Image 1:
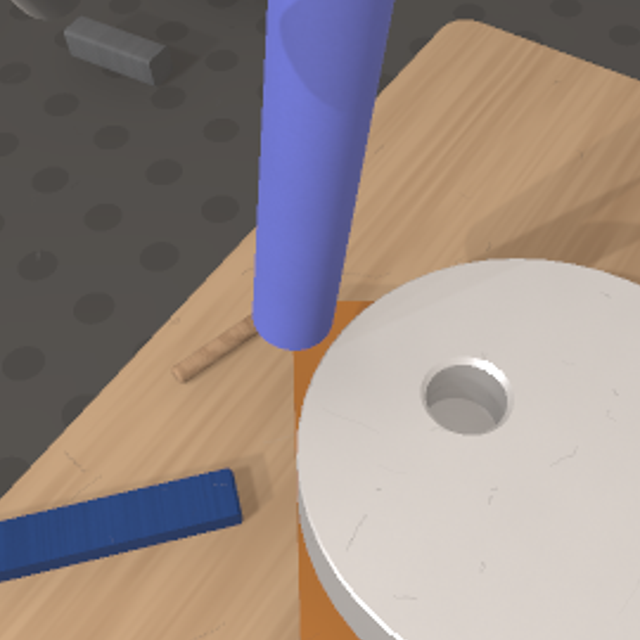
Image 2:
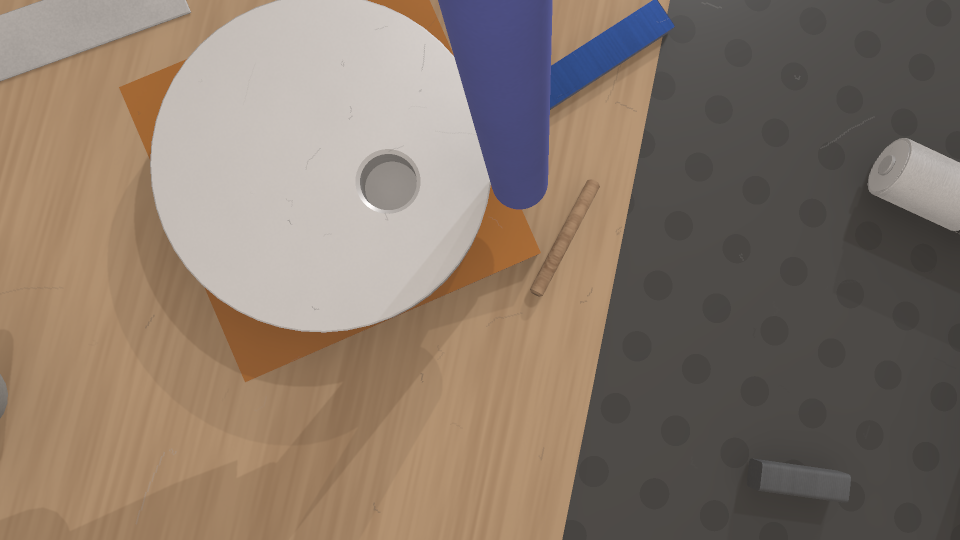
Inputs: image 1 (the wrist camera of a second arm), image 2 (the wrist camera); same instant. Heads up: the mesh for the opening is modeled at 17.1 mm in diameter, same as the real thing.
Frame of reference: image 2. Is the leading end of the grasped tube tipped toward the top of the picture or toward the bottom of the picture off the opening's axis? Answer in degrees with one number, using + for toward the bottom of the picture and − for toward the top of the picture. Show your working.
Leading end at (519, 181)
50 mm back along its center line: (512, 129)
If it were straight, that would be at (537, 147)
The difference has a component of 18.5 px toward the top of the picture
At about 4.36 px/mm, that's 18.5 / 4.36 = 4.2 mm
Its back end leans asin(4.2 / 50) = 5° that way, so its leading end points toward the bottom of the picture
Final answer: +5
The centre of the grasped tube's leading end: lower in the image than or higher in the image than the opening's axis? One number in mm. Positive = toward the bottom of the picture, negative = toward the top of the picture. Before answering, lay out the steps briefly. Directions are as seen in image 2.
Leading end at (519, 181), opening at (388, 181)
Gap along the axis ≈ 6.2 mm
Pushed straight in, it lands at (518, 184)
Its miss has a component of 3.0 px toward the bottom of the picture
Scale that way ≈ 3.31 px/mm
Offset = 3.0 / 3.31 = 0.9 mm
Final answer: +0.9
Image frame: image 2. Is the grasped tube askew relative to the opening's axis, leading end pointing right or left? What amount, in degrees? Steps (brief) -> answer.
Leading end at (519, 181)
50 mm back along its center line: (512, 129)
If it were straight, that would be at (537, 147)
The difference has a component of 24.6 px left
At about 4.38 px/mm, that's 24.6 / 4.38 = 5.6 mm
Its back end leans asin(5.6 / 50) = 6° that way, so its leading end points right
Final answer: Right, 6°
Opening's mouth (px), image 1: (467, 395)
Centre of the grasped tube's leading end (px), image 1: (293, 315)
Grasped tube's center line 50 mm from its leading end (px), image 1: (312, 152)
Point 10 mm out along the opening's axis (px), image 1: (474, 366)
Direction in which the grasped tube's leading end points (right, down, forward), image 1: [-0.16, 0.44, 0.88]
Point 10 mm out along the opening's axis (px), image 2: (384, 175)
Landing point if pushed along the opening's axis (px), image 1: (293, 333)
